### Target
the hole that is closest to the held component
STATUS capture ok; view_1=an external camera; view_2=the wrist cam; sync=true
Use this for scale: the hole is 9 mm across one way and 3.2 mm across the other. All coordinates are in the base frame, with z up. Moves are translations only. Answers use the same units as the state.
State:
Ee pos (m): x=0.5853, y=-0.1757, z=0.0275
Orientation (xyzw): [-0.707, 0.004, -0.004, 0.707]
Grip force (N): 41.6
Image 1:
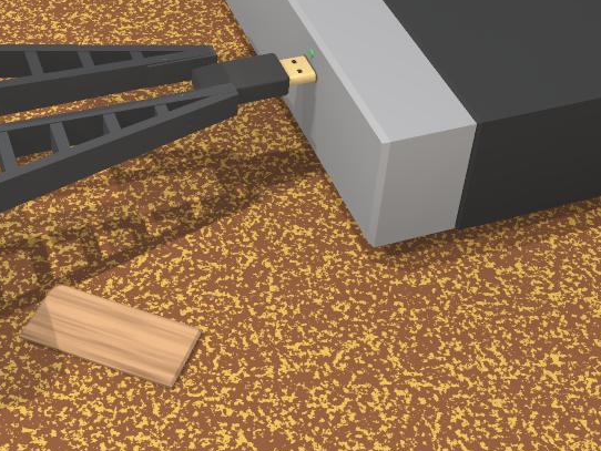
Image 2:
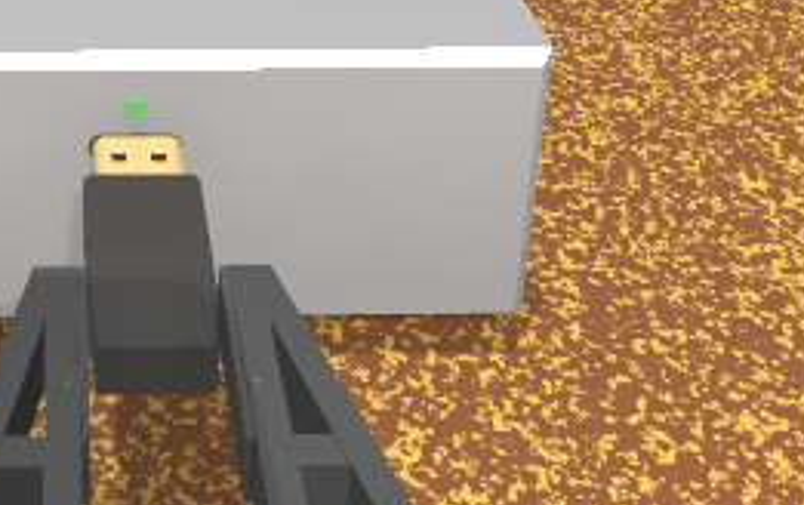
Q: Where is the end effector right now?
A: x=0.5853, y=-0.1757, z=0.0275
